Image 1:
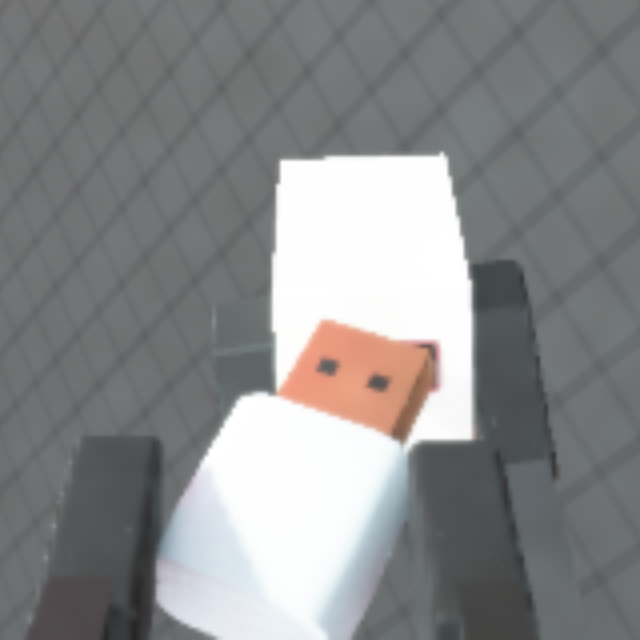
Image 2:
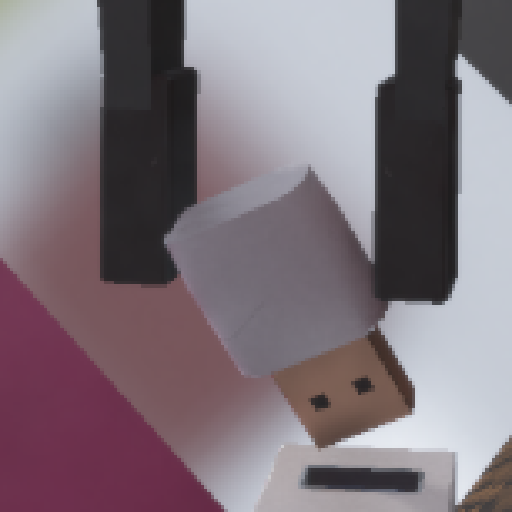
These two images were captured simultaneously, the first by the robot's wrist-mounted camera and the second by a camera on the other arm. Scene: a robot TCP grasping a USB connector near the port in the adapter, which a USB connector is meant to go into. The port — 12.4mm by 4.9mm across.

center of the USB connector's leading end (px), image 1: (377, 348)
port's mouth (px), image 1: (376, 367)
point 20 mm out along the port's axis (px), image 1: (385, 493)
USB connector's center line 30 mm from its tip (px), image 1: (238, 614)
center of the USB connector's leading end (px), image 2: (367, 420)
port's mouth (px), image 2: (361, 479)
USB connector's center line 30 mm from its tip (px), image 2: (236, 203)
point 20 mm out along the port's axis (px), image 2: (360, 295)
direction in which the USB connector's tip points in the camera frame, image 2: [0.46, 0.85, 0.25]
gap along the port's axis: 4.6 mm
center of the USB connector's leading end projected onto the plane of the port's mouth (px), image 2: (367, 460)
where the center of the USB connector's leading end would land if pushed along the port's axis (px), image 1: (375, 324)
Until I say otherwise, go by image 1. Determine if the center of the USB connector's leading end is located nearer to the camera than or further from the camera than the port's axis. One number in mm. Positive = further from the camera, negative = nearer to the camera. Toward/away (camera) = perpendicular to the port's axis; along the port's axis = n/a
-4.7
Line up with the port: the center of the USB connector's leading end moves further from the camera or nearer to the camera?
further
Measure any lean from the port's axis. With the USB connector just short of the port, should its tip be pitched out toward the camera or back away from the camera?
Back away from the camera
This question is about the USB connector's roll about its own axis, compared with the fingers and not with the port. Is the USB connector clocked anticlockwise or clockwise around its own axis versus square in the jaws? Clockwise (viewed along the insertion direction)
anticlockwise
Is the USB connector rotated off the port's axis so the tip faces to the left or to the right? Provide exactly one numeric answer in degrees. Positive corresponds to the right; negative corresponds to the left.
26
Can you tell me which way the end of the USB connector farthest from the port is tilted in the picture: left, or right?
Left
